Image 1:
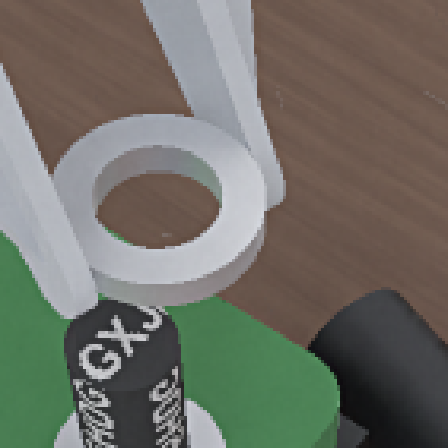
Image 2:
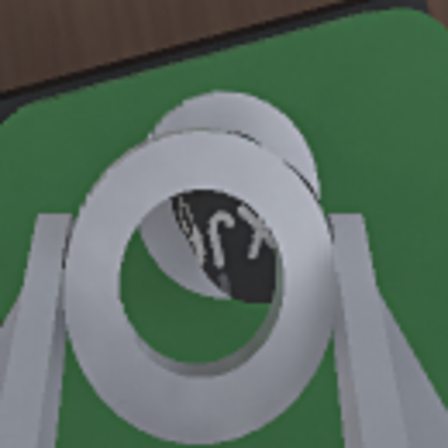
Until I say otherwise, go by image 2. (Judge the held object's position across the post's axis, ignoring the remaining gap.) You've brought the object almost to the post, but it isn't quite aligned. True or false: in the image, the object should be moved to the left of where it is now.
False

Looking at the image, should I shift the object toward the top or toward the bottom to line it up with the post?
Shift it toward the top of the image.

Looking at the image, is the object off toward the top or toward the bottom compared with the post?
It's off toward the bottom of the image.

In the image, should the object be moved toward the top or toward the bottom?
Top
